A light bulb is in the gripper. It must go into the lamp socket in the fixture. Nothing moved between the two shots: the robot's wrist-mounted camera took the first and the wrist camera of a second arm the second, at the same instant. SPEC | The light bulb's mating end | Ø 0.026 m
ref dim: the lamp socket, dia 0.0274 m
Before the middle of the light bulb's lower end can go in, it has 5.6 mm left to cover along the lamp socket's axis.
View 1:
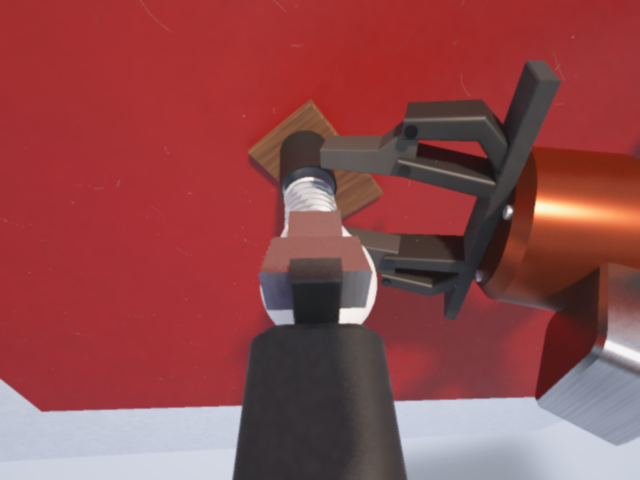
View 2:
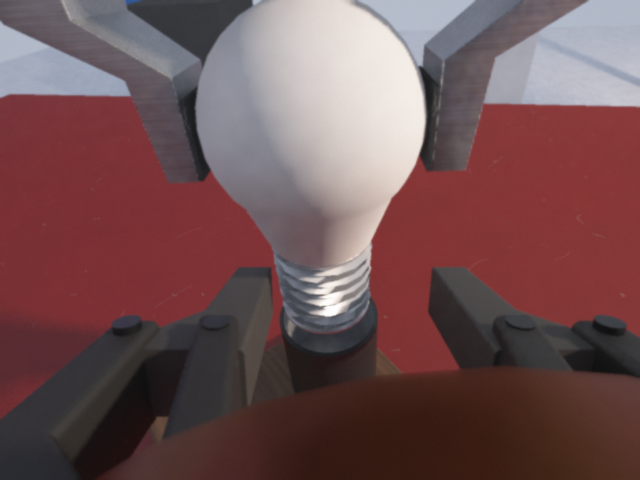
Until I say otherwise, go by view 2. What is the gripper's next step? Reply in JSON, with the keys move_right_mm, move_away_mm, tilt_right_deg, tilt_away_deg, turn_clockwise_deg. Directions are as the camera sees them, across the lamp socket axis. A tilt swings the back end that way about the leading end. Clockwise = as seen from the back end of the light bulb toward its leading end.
{"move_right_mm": 0.3, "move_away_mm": -0.3, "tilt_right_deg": 0, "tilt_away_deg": 0, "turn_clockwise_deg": 0}
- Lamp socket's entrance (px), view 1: (308, 189)
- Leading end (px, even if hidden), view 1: (309, 196)
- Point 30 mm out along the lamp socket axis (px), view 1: (313, 229)
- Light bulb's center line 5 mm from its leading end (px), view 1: (309, 202)
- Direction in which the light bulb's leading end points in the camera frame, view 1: [-0.09, -0.72, 0.69]
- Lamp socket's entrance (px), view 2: (328, 314)
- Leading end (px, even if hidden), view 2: (326, 301)
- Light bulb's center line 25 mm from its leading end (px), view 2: (321, 234)
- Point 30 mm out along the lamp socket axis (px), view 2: (322, 236)
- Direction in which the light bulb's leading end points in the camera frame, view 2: [0.07, 0.78, 0.62]
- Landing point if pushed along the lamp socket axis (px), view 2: (327, 313)
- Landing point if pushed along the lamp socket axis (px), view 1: (308, 190)
